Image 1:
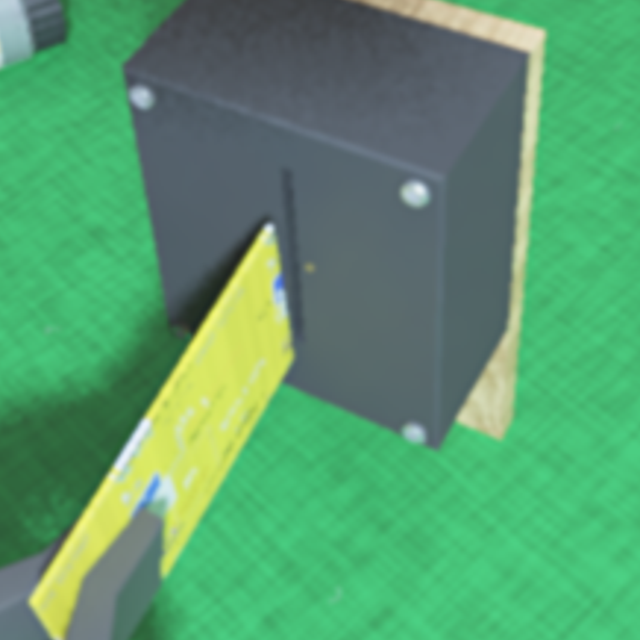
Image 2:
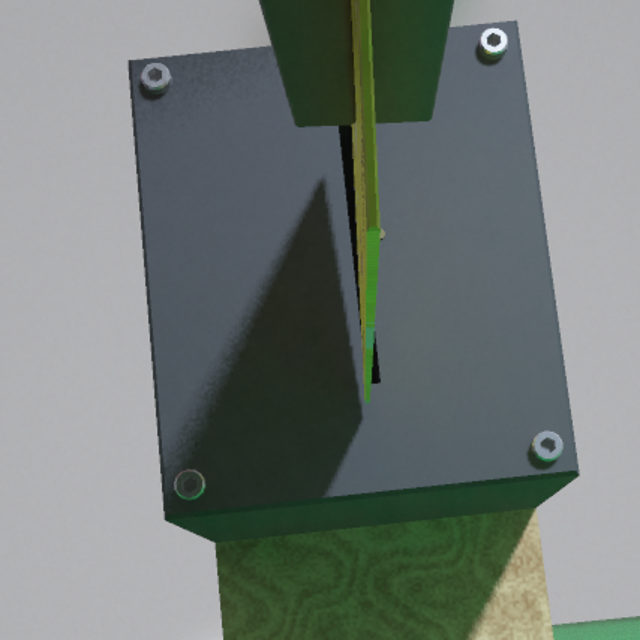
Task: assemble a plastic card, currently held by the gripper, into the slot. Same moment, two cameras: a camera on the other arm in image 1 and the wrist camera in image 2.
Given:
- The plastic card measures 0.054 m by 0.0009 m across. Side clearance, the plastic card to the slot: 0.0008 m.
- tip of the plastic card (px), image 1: (281,295)
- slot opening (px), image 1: (293,260)
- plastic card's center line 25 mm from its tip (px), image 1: (225,388)
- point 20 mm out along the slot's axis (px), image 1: (246,324)
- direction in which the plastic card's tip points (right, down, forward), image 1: [0.49, -0.72, 0.48]
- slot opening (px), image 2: (357,237)
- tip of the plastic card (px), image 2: (360,248)
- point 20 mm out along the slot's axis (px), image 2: (352,174)
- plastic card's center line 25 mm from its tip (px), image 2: (359,190)
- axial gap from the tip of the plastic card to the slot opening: 5.9 mm
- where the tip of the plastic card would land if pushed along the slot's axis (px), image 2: (361,264)
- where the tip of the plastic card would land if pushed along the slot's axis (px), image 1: (295,277)
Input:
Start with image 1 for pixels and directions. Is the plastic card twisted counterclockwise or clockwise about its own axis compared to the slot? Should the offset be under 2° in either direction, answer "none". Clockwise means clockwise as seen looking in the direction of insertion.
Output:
clockwise
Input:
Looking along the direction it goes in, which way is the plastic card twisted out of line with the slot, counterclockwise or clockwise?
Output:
It's twisted 4° clockwise out of line.
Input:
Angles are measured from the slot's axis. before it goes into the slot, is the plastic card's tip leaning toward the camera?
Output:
yes
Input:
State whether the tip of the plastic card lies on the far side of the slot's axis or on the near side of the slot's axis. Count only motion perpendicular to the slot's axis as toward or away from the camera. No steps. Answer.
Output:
far side
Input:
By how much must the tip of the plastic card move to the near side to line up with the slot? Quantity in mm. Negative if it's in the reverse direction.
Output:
4.7
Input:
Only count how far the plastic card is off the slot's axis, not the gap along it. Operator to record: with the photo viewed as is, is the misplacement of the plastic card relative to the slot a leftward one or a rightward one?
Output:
Rightward
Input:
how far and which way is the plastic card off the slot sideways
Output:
2.4 mm right
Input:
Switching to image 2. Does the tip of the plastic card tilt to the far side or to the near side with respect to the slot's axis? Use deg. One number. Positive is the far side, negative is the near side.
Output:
9
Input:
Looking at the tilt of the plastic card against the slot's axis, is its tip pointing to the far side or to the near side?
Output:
far side
